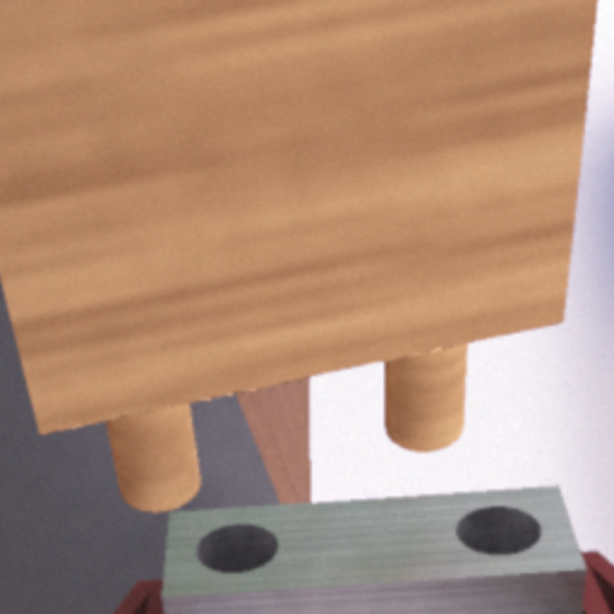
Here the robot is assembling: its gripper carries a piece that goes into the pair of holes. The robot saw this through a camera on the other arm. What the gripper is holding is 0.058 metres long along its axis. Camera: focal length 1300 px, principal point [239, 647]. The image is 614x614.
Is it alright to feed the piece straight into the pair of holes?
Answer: No. Swing the piece's rear end 7 degrees away from the camera, pivoting on its tip. Twist it 13 degrees clockwise, as seen from its rear end. Shift the piece 0.69 cm right. Then guide it straight in.
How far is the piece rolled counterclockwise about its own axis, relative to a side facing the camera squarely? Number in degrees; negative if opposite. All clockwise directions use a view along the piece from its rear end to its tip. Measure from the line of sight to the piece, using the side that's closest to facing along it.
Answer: 12
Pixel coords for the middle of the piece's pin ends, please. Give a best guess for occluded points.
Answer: [293, 460]
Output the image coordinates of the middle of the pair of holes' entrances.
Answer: [366, 539]
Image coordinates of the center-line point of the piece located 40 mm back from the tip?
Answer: [263, 45]
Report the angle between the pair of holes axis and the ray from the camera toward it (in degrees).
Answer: 54 degrees
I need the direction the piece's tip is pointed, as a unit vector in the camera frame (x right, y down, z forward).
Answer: [0.09, 0.68, 0.73]
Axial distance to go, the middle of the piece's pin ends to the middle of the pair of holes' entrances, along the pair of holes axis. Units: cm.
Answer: 0.98 cm
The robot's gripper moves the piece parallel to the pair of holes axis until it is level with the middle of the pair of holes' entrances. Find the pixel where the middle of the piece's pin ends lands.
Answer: [299, 541]
